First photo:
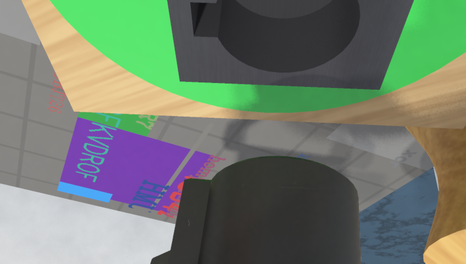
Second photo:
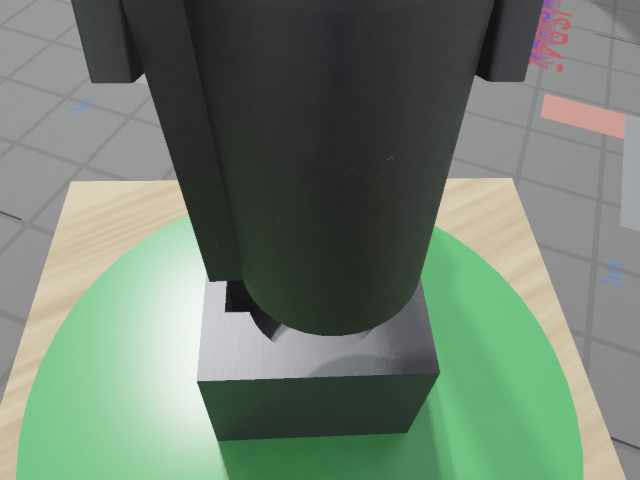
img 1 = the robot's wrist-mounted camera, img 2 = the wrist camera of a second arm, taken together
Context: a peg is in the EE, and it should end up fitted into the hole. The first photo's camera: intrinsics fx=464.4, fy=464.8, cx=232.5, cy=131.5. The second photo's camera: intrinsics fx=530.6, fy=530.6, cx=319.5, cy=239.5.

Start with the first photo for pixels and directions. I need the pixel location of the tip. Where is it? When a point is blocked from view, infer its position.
[282, 192]
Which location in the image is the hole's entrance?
[285, 23]
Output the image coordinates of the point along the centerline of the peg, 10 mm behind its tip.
[280, 229]
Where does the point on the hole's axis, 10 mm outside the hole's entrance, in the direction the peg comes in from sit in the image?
[285, 49]
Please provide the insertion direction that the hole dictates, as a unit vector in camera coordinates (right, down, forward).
[0.06, -0.82, 0.57]
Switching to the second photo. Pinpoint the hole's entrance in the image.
[315, 292]
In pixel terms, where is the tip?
[331, 257]
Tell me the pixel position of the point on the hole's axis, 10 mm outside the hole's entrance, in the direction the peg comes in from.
[316, 273]
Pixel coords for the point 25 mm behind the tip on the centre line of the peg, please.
[332, 173]
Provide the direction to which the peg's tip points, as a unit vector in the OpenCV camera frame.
[0.00, 0.61, 0.80]
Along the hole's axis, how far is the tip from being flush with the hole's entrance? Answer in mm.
43.0 mm
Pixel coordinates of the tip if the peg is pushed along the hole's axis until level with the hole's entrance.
[321, 349]
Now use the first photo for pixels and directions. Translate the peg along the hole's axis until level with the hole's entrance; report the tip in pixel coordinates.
[282, 68]
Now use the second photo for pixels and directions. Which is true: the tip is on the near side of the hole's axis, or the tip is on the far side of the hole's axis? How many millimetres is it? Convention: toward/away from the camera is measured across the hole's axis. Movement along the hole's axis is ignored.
18.1 mm to the near side
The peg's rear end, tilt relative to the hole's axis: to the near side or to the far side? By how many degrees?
0 deg
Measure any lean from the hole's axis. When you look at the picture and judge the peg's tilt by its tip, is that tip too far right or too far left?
The tip is too far right.
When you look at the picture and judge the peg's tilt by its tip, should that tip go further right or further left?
The tip should go further left.
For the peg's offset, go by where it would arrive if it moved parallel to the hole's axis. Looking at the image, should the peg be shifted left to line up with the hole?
Yes
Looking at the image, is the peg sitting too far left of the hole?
No
